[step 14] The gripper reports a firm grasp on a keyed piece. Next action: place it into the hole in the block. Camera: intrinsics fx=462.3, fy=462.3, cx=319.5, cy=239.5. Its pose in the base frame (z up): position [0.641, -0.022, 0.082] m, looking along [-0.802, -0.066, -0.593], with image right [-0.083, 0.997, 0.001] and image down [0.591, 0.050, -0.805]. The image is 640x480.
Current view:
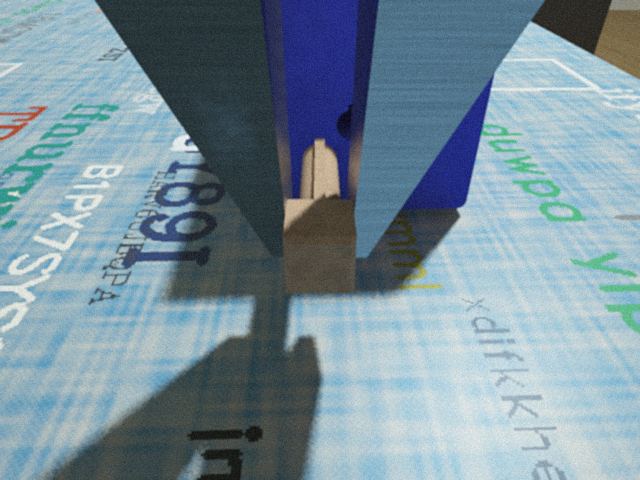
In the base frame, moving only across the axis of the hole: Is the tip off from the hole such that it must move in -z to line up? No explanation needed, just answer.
No
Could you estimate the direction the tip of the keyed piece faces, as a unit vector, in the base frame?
[-0.99, -0.08, -0.06]
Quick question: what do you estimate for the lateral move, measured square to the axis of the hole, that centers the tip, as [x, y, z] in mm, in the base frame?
[-1.2, 9.9, 1.9]
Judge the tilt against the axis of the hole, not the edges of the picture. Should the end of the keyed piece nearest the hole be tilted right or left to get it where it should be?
left
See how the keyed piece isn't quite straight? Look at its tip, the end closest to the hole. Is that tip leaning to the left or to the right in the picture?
Right
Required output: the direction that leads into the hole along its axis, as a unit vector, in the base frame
[-0.99, -0.12, 0.00]
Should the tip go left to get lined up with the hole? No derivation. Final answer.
No
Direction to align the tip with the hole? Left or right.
Right
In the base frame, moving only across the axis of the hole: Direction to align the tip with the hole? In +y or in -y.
+y
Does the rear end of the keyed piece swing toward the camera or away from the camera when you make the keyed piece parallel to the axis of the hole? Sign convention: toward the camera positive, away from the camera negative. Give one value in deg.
-4
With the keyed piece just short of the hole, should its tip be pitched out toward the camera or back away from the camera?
Out toward the camera
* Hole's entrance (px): (352, 125)
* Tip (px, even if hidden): (319, 159)
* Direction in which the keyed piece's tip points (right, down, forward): [0.00, -0.55, 0.84]
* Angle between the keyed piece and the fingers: 70°
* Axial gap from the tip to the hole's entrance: 17.1 mm
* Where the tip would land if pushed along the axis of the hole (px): (317, 131)
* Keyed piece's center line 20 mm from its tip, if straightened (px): (323, 199)
